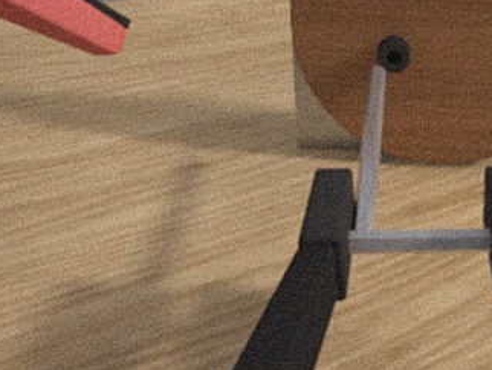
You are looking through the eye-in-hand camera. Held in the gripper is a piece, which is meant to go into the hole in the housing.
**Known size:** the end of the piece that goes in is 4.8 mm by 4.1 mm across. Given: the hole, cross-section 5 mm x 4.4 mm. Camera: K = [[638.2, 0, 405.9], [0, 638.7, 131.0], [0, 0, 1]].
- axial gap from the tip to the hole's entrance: 7 mm
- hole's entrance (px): (393, 58)
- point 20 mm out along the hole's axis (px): (391, 86)
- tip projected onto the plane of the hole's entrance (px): (379, 62)
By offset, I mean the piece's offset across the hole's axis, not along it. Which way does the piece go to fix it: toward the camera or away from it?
Toward the camera, 2 mm.
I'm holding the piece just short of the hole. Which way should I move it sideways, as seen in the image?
Right.
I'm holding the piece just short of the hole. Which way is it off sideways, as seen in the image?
Left.
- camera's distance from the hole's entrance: 19.4 cm
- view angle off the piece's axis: 28°
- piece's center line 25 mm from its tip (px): (373, 116)
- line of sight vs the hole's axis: 23°
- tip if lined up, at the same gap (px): (392, 67)
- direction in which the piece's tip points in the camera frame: [0.01, -0.55, 0.84]
